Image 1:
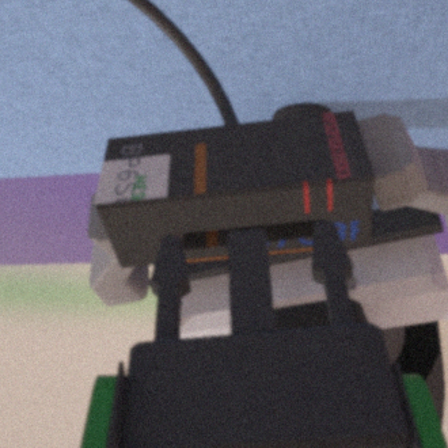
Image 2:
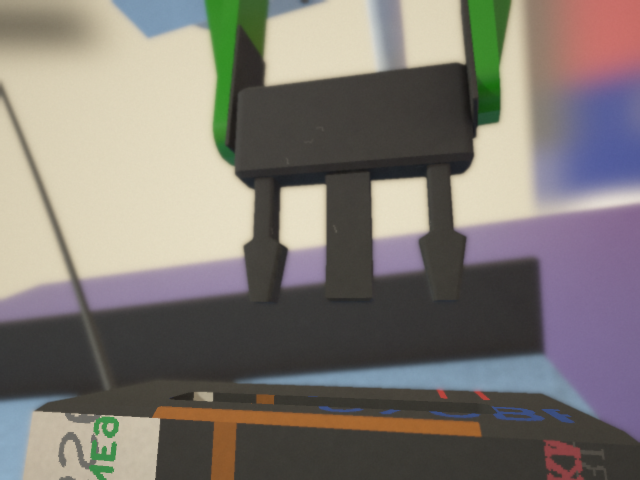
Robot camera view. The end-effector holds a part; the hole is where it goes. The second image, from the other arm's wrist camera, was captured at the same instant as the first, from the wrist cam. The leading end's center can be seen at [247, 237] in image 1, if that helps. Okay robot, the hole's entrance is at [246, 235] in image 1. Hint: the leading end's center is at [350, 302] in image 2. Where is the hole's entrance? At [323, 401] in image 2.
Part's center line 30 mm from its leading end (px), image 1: [257, 389]
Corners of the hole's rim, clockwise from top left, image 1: [162, 235], [328, 218], [329, 236], [167, 251]
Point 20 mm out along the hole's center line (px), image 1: [251, 312]
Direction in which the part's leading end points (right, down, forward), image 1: [-0.01, -0.64, 0.77]
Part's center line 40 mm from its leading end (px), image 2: [348, 86]
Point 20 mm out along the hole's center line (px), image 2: [324, 240]
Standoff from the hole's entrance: 13.0 mm
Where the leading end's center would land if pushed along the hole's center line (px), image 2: [351, 384]
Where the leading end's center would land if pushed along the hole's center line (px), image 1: [244, 189]
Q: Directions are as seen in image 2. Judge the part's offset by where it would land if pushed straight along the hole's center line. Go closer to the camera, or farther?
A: Closer.
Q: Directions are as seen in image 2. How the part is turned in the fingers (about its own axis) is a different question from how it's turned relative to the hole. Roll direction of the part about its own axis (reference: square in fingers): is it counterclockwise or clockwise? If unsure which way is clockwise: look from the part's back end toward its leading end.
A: Counterclockwise
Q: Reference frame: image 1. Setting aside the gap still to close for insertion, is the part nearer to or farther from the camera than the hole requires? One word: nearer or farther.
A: nearer
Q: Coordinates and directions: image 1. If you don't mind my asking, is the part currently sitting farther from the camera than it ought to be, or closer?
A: closer
